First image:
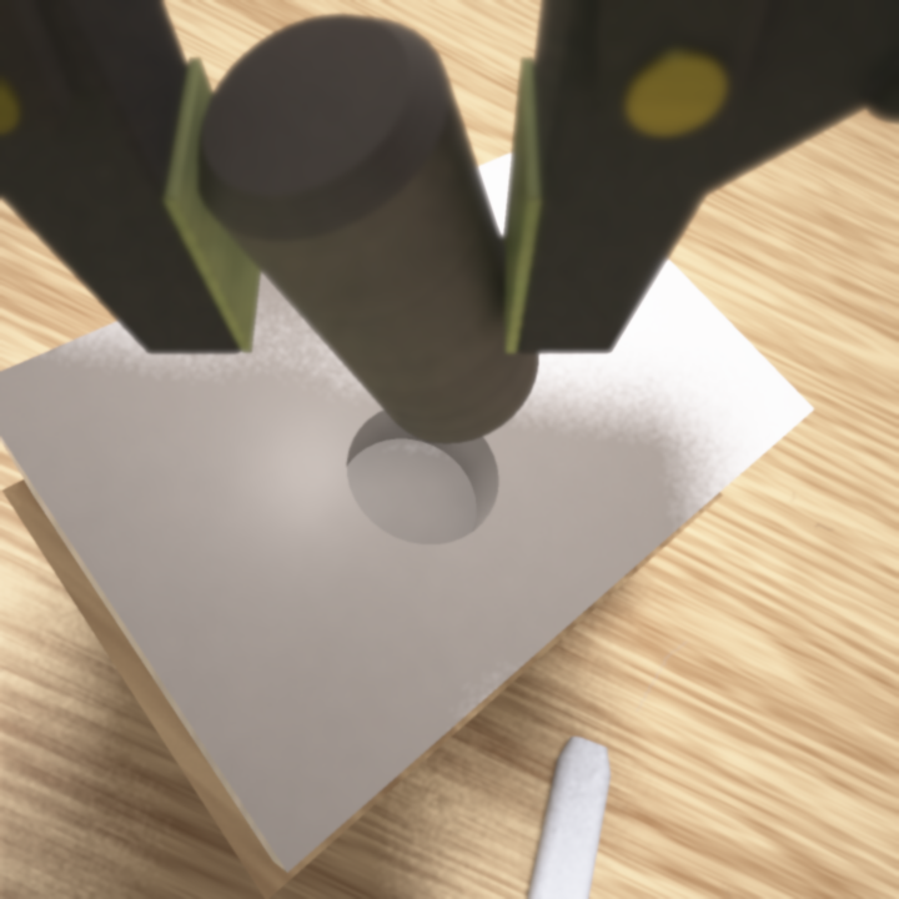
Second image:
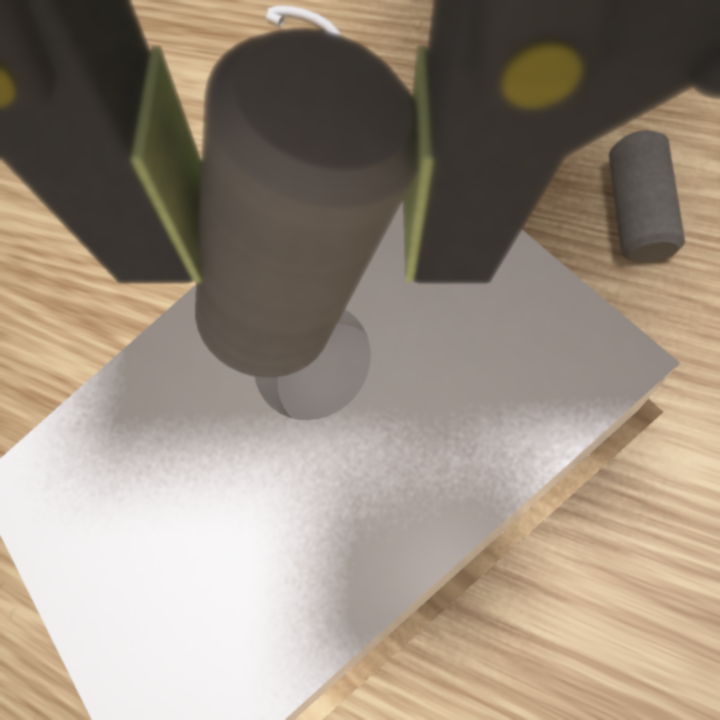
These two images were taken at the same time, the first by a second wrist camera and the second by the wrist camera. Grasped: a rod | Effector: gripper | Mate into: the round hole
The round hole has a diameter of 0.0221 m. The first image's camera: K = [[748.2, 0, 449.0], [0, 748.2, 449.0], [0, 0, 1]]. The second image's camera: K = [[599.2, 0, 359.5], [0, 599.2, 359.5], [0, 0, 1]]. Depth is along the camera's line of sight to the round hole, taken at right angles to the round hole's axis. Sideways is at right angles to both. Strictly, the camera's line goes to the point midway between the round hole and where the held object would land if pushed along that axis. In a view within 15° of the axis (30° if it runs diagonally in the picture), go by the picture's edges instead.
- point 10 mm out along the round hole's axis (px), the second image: [291, 342]
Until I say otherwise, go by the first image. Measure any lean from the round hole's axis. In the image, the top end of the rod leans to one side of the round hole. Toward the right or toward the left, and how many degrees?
Toward the left, 24°
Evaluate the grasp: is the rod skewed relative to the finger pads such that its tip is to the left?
no
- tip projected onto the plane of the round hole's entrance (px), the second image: [316, 366]
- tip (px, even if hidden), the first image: [460, 373]
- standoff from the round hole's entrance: 23.6 mm
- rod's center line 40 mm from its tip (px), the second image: [323, 105]
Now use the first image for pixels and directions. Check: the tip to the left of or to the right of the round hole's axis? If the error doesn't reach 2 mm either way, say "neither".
neither
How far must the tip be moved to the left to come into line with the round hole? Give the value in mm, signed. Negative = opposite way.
-1.5
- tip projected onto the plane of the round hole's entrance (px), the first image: [417, 461]
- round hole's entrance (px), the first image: [424, 470]
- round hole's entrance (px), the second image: [310, 359]
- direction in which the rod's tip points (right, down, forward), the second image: [-0.26, 0.38, 0.89]
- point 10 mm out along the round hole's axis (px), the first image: [441, 438]
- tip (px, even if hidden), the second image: [263, 320]
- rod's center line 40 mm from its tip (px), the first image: [309, 112]
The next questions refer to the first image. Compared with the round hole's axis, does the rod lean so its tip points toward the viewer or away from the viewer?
away
